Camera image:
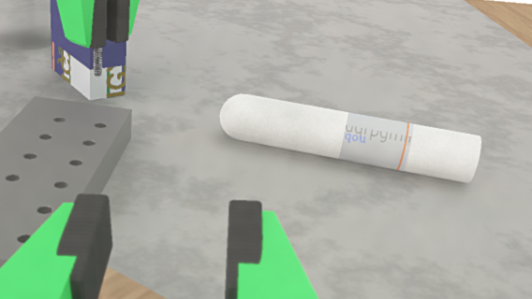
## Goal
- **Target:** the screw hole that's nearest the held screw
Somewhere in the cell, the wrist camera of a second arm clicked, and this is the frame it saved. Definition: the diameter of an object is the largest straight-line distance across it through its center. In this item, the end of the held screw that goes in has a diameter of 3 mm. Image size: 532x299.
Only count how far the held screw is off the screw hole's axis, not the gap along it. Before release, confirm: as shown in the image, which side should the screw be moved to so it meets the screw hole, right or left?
Right
